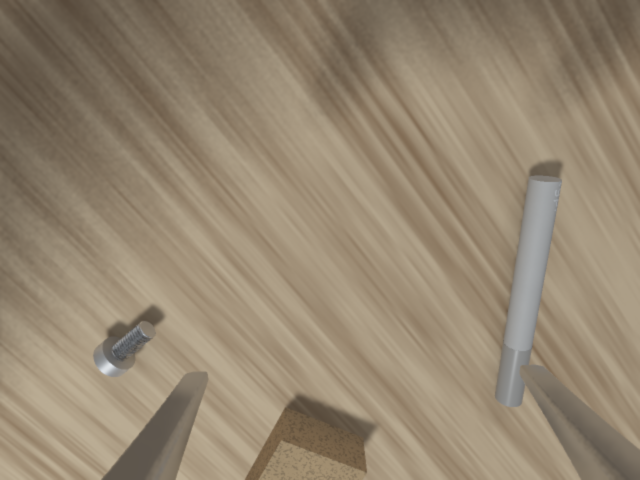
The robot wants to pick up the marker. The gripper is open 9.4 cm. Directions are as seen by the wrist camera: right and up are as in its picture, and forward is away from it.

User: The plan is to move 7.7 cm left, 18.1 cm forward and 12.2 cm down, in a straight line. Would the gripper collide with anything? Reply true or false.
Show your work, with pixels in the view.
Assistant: Path of the gripper's tip: (363, 373) to (228, 471)
Height above the table: 12.9 cm to 0.0 cm
After 18.1 cm, a finger hits the box at (328, 461).
Answer: true

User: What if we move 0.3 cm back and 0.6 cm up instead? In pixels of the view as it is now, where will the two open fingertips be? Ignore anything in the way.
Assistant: (205, 359) and (524, 353)

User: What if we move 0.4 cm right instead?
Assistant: (222, 376) and (534, 369)

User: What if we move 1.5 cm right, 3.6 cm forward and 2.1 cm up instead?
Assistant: (269, 293) and (516, 287)

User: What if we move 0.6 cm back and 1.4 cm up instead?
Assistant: (202, 335) and (528, 328)

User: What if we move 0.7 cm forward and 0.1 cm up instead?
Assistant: (213, 366) and (510, 360)

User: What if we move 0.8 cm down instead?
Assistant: (208, 401) and (519, 395)

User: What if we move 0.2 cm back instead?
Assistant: (206, 378) and (523, 372)
